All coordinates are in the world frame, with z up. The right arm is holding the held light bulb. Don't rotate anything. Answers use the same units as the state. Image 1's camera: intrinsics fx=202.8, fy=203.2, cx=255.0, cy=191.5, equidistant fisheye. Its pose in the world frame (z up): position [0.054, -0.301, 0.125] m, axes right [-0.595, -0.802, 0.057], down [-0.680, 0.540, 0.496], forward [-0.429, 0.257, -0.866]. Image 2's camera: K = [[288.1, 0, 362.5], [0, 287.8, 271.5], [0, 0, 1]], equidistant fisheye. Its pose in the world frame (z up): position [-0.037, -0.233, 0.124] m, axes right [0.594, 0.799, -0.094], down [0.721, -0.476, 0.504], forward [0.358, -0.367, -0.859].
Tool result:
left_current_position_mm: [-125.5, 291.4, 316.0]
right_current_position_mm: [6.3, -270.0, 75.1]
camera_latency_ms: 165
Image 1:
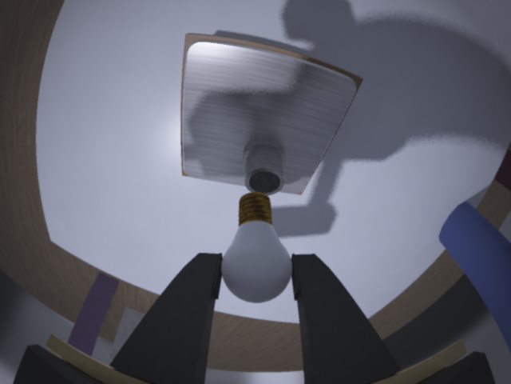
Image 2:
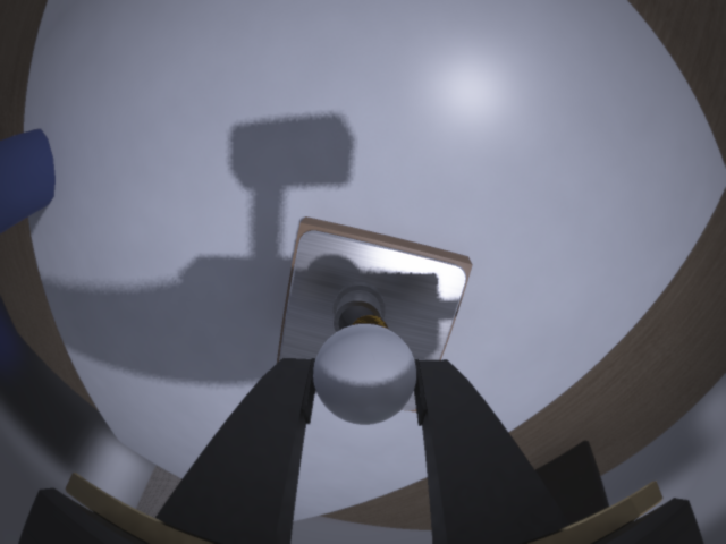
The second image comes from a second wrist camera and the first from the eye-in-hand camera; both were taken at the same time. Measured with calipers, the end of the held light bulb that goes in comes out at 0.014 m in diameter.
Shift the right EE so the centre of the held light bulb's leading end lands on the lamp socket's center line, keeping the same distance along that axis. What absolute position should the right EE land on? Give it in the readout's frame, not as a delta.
[4.2, -273.9, 75.6]

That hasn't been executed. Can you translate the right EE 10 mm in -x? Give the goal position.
[-3.7, -270.0, 75.1]

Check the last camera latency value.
165 ms
